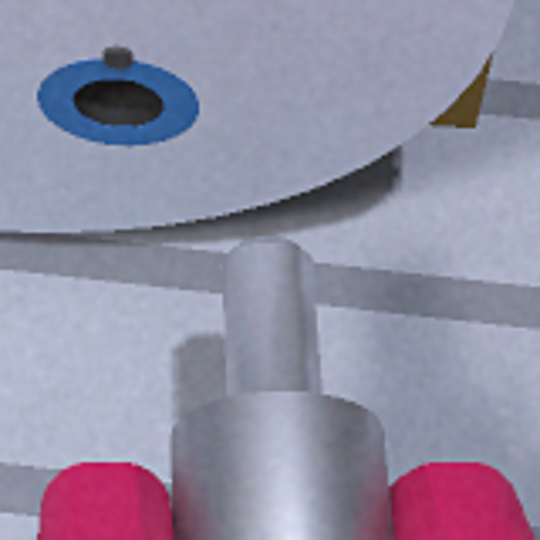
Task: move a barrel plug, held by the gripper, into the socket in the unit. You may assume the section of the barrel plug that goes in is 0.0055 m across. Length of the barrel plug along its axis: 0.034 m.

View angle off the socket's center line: 59.5 deg
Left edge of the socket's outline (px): [72, 99]
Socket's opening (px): [118, 103]

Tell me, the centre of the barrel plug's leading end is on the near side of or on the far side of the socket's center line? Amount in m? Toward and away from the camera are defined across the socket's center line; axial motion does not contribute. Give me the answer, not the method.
0.0029 m to the near side

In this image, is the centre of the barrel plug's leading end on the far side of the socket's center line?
No

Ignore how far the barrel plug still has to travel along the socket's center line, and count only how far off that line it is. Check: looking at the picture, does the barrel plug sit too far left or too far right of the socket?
Too far right

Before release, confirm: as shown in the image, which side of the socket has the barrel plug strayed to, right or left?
Right
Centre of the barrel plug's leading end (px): [266, 250]
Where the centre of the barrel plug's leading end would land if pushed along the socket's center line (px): [270, 89]
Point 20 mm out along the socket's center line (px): [91, 408]
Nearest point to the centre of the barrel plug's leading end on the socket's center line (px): [104, 261]

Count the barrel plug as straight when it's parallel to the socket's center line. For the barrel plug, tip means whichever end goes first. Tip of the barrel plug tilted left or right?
Left
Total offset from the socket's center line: 0.0103 m
